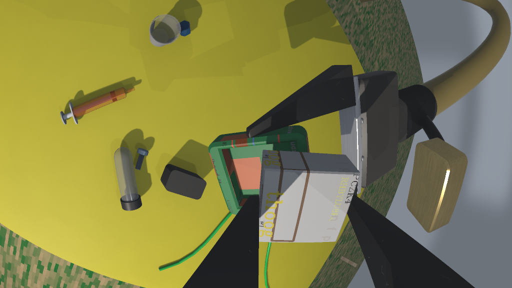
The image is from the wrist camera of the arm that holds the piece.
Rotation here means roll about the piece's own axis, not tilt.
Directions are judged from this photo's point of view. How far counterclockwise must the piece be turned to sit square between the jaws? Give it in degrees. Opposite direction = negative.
4
